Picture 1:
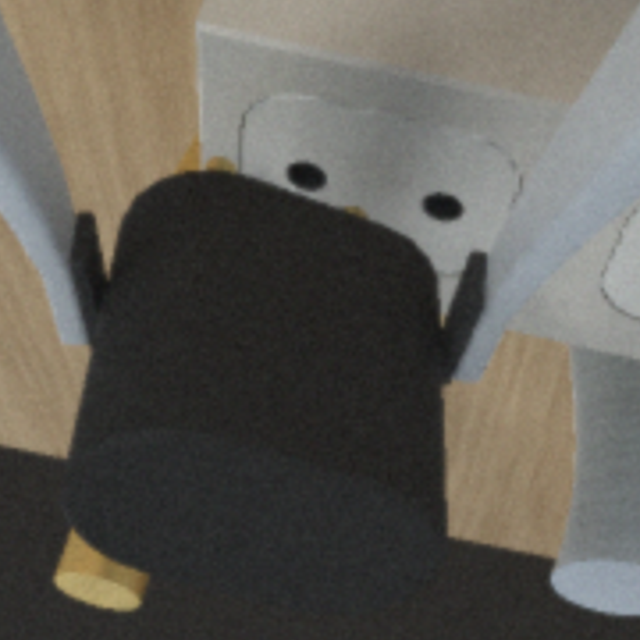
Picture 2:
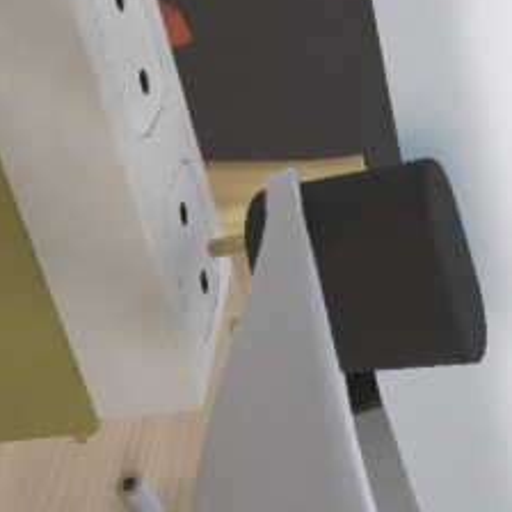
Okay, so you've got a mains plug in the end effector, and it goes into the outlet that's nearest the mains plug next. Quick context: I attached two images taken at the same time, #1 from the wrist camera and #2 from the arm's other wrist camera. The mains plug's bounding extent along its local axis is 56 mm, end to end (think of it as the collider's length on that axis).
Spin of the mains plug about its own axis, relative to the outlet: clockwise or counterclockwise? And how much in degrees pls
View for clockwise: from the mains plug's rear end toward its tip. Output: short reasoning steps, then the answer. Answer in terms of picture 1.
Across its tip, its midline runs from [206, 162] to [366, 221]
Matched to the outlet, that would run from [201, 183] to [373, 201]
So it's rolled about 18° clockwise
Answer: 18° clockwise

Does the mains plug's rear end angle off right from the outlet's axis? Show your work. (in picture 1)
Tip at [288, 192]
50 mm back along its center line: [261, 488]
If it were straight, that would be at [185, 524]
The difference has a component of 64.0 px right
At about 9.05 px/mm, that's 64.0 / 9.05 = 7.1 mm
Its rear end leans asin(7.1 / 50) = 8° that way, so its tip points left
Answer: yes

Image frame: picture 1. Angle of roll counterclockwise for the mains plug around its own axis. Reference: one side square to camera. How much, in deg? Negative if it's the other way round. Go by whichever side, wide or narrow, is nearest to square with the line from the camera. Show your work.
Across its tip, its midline runs from [206, 162] to [366, 221]
Square to the camera, that would run from [201, 183] to [373, 201]
So it's rolled about 18° clockwise
Answer: -18

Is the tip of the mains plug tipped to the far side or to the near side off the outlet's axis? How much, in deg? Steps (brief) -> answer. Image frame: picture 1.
If it were straight, the mains plug would be seen about 51° from end-on
It's seen about 39° from end-on
Its rear end leans 51 - 39 = 12° to the near side, so its tip points to the far side
Answer: 12° to the far side

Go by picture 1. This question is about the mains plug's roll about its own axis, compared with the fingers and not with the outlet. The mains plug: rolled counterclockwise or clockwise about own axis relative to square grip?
clockwise

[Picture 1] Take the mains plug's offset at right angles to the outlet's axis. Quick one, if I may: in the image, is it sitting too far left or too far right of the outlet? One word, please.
left

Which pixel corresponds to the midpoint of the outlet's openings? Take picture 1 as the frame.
[374, 192]

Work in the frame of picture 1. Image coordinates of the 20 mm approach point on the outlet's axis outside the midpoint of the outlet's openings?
[343, 310]

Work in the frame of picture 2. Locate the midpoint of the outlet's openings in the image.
[194, 248]

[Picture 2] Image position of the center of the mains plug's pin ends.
[221, 288]

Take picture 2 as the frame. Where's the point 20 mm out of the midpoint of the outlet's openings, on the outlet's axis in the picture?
[277, 236]

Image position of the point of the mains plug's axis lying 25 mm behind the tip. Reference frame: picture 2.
[318, 275]

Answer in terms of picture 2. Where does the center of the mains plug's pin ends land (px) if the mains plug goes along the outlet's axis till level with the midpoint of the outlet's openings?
[205, 290]

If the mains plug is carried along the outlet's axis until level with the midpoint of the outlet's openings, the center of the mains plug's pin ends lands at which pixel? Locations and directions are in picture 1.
[294, 170]
